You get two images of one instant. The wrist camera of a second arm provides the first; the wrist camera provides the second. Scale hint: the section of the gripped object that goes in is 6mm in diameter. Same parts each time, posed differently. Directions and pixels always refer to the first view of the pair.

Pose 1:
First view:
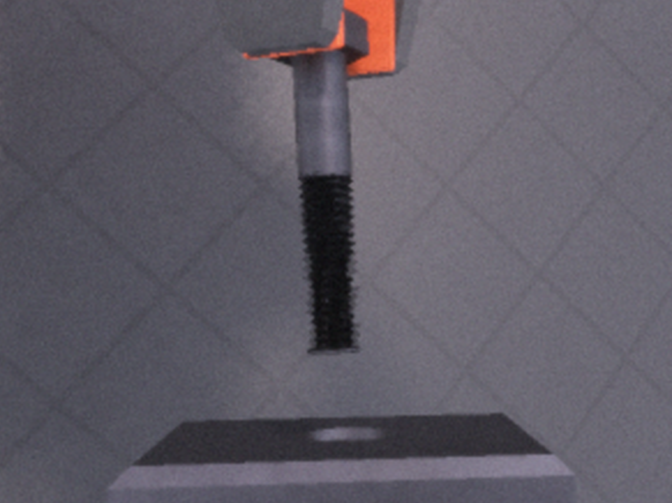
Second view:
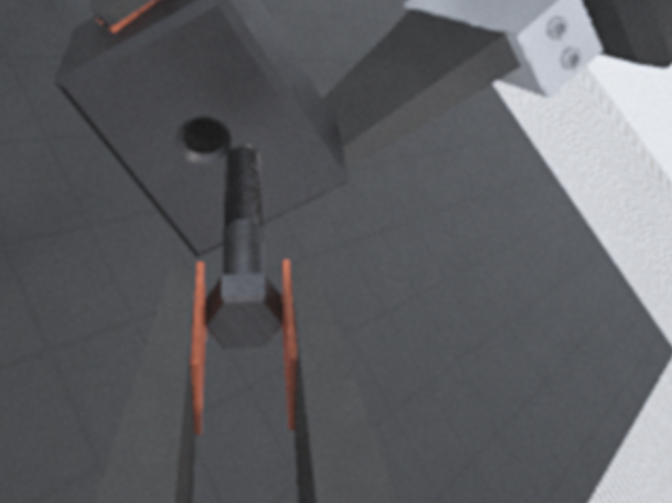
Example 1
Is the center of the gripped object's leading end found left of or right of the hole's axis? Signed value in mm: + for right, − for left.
-1.2
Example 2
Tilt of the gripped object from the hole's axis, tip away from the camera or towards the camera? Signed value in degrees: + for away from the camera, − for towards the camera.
-2
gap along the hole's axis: 9.9 mm

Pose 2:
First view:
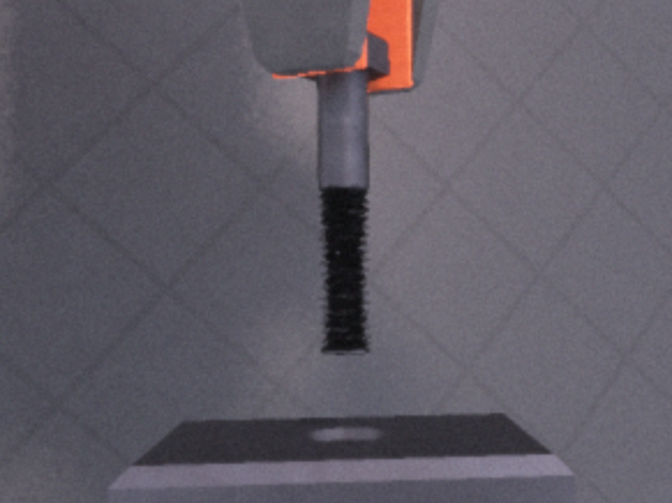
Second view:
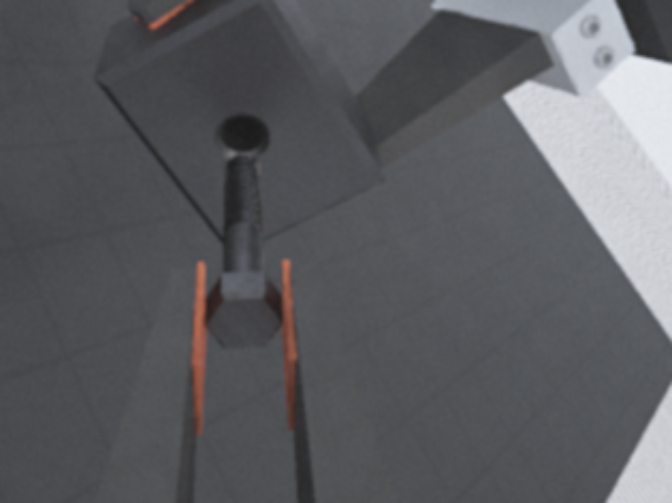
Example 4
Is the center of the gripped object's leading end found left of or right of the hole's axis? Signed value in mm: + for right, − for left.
0.0
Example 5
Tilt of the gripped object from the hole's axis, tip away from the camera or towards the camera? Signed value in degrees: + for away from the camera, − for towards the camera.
0
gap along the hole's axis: 9.3 mm

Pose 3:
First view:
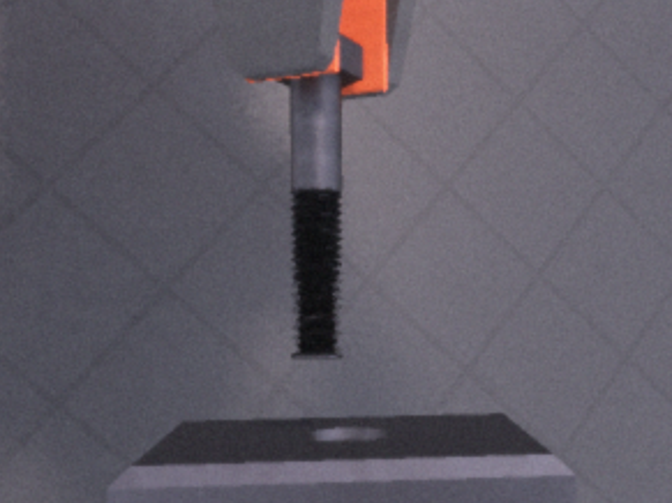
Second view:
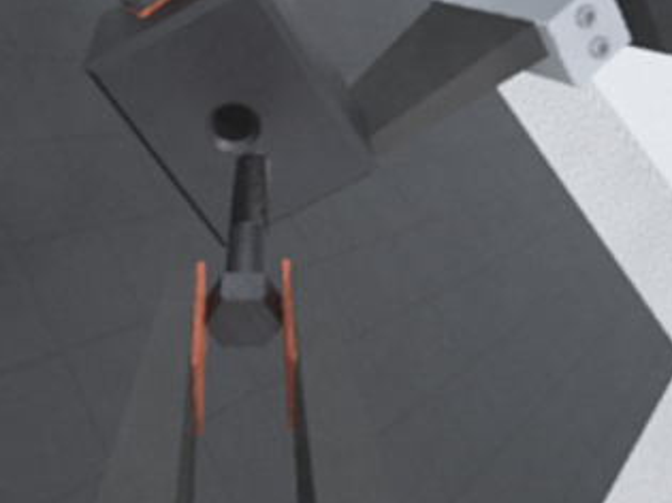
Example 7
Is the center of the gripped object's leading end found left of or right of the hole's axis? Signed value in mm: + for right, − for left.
-3.2
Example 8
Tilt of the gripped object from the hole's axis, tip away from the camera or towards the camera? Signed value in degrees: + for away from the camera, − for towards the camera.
-3
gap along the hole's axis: 8.9 mm

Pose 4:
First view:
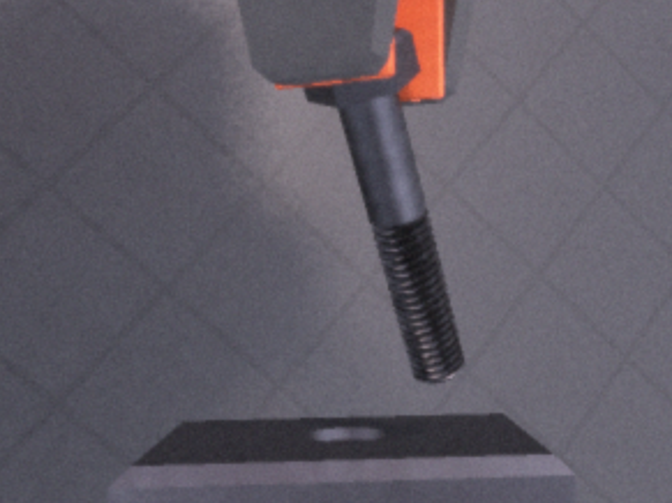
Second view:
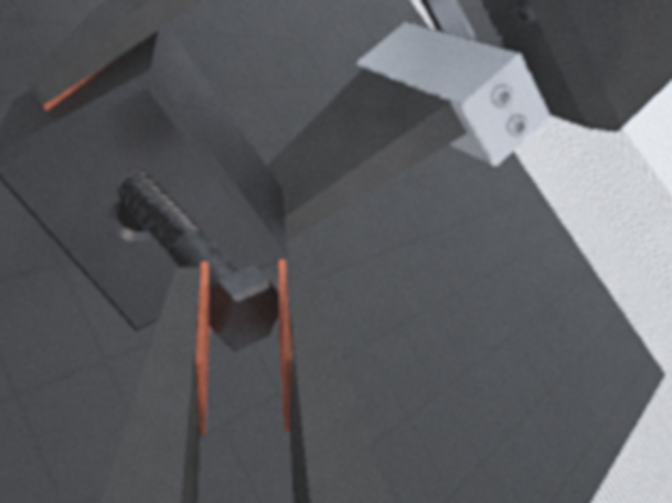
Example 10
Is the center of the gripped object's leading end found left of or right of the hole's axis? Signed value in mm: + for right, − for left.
10.3
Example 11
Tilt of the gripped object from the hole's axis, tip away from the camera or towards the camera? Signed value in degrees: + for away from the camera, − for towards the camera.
28
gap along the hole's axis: 8.0 mm

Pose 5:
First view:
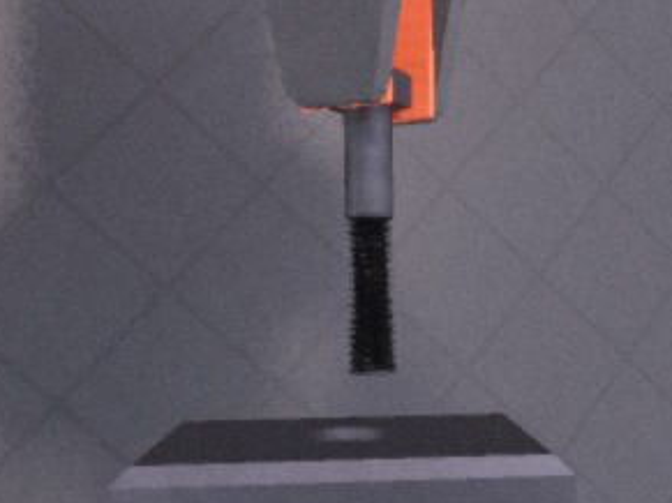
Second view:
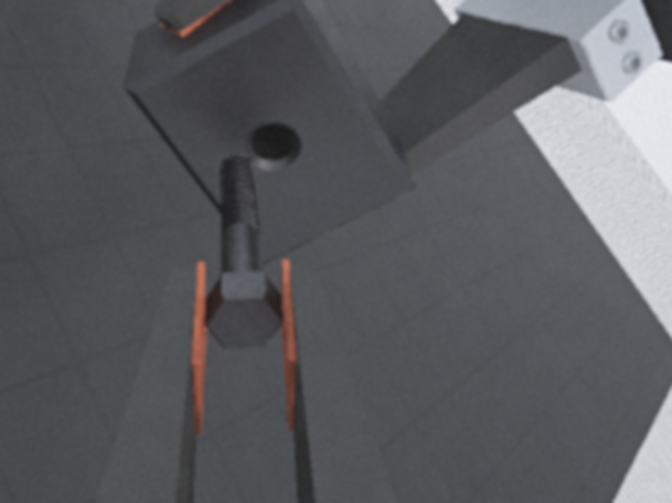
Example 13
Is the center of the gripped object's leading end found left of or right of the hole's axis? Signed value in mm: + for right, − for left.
3.1
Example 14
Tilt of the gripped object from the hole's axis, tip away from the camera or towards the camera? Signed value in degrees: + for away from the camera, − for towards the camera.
1
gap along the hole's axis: 6.5 mm

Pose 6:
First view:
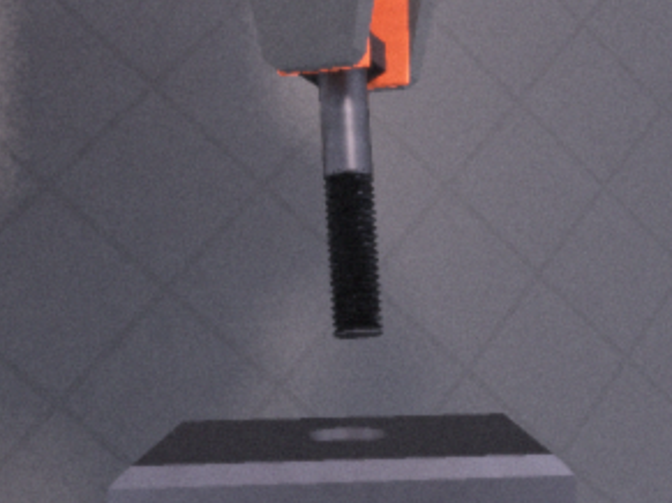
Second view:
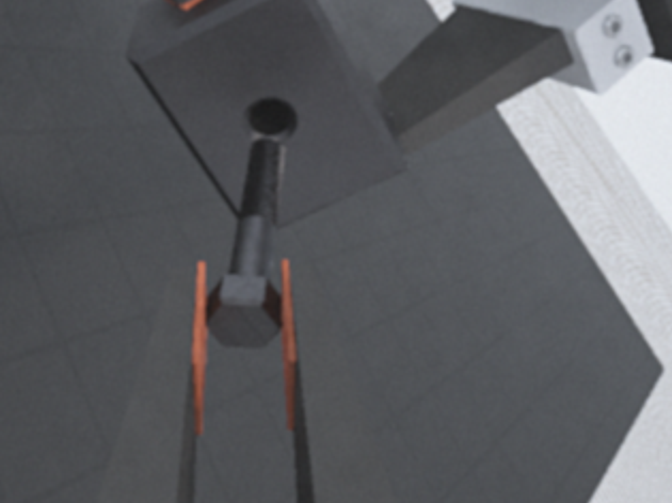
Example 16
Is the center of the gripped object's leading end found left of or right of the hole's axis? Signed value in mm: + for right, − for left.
1.4
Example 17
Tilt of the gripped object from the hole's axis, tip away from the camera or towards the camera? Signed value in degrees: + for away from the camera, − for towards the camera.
-10
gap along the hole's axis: 11.3 mm
